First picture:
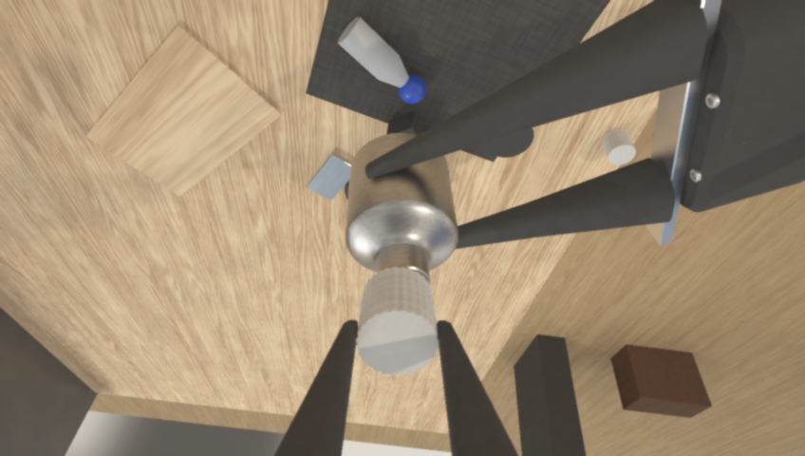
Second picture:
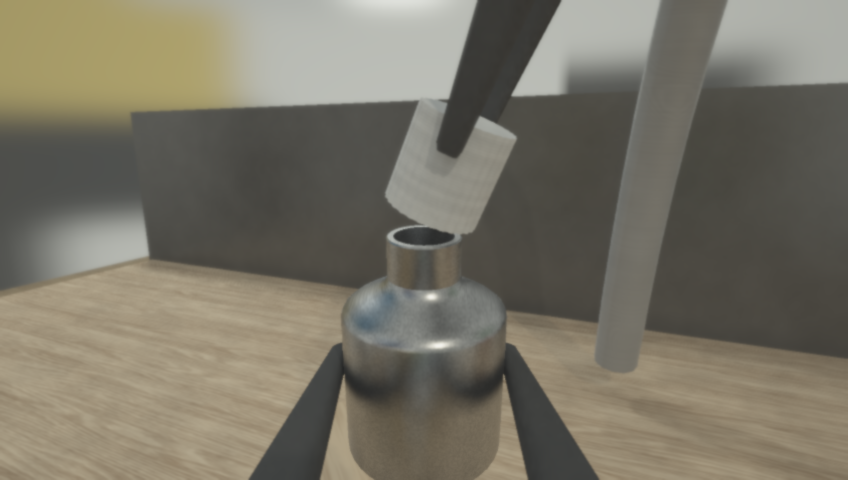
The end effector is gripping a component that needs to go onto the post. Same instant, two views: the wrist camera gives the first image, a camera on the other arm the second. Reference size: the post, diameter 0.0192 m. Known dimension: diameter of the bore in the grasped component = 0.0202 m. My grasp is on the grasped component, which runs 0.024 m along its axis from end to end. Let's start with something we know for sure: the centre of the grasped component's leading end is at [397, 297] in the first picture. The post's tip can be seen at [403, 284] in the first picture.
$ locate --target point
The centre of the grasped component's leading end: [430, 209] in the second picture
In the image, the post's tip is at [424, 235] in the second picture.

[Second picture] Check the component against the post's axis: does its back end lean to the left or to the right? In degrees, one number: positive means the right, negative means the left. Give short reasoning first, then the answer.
Leading end at [430, 209]
10 mm back along its center line: [445, 173]
If it were straight, that would be at [430, 170]
The difference has a component of 14.6 px to the right
At about 4.07 px/mm, that's 14.6 / 4.07 = 3.6 mm
Its back end leans asin(3.6 / 10) = 21° that way, so its leading end points to the left
=> 21
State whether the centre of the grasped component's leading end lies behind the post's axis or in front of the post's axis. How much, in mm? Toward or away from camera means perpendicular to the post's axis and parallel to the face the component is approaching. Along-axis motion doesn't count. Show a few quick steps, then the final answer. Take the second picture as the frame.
The second picture: leading end at [430, 209], post at [424, 235]
The first picture: leading end at [397, 297], post at [403, 284]
Let g be the gap along the axis, d the offset away from the second picture's camera, and s the offset to the right in the second picture
s ≈ 1.7 mm
In the second picture it looks 6.6 mm out along the axis: 0.95 g + 0.31 d = 6.6
In the first picture it looks -2.2 mm across the axis (right is positive): -0.96 d - 0.27 s = -2.2
Solving: g = 6.4 mm, d = 1.8 mm
=> 1.8 mm behind
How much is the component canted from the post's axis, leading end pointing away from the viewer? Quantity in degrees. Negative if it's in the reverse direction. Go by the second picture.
5
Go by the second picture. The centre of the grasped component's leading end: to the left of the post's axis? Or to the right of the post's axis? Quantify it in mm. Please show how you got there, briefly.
Leading end at [430, 209], post at [424, 235]
Gap along the axis ≈ 6.3 mm
Pushed straight on, it lands at [430, 233]
Its miss has a component of 6.6 px to the right
Scale that way ≈ 3.91 px/mm
Offset = 6.6 / 3.91 = 1.7 mm
=> 1.7 mm right
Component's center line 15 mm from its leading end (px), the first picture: [397, 324]
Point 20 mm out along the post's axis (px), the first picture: [405, 334]
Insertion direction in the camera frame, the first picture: [-0.03, -0.73, 0.68]
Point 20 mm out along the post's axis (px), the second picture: [424, 156]
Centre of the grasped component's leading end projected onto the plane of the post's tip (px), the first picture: [397, 282]
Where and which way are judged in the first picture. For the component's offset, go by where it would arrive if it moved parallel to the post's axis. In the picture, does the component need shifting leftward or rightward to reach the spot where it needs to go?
It needs shifting rightward.
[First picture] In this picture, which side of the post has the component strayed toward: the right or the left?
It has strayed toward the left.
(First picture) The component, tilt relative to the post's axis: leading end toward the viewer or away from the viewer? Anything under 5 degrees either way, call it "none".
Away
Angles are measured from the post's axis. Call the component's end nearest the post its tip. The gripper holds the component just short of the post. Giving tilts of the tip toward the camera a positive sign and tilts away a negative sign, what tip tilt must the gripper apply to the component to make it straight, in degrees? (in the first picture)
+22°
